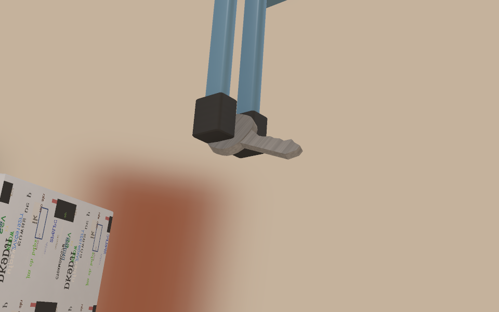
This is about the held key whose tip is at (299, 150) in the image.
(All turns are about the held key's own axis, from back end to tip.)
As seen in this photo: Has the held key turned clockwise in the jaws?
Yes
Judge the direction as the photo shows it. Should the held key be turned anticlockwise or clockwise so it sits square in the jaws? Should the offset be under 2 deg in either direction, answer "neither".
Anticlockwise
